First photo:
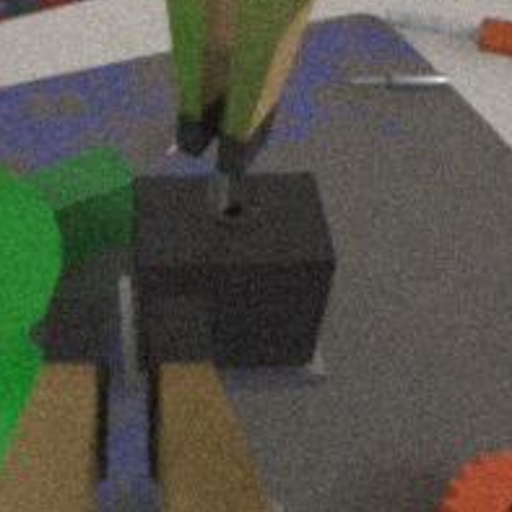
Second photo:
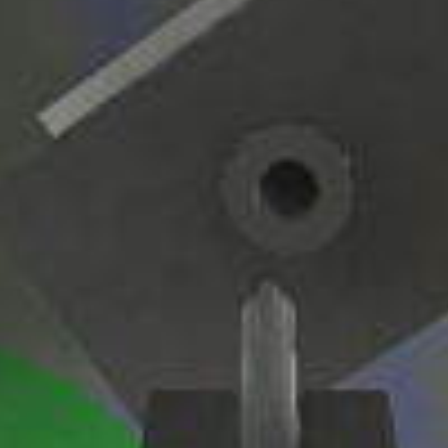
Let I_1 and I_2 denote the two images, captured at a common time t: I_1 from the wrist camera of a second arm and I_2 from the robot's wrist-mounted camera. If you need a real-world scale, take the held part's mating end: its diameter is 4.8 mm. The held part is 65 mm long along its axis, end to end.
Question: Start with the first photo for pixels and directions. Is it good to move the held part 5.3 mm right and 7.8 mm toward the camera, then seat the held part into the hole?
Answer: Not yet. That move goes the wrong way. Tilt the held part's tail end 10.4° away from the camera, pivoting on its leading end. Move the held part 5.3 mm right and 7.8 mm away from the camera. Then guide it straight in.
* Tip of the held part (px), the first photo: (213, 220)
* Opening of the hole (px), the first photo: (233, 209)
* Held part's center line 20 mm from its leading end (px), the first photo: (220, 177)
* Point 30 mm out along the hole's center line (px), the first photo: (242, 130)
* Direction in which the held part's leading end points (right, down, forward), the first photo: [-0.02, 0.62, 0.78]
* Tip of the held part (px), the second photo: (268, 283)
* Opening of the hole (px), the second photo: (287, 189)
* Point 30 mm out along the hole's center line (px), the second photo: (256, 265)
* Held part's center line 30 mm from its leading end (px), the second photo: (268, 429)
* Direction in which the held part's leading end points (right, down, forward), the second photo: [0.00, -0.35, 0.94]
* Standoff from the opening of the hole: 2.2 mm
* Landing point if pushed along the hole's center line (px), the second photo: (270, 278)
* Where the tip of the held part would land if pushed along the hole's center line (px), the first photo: (213, 225)
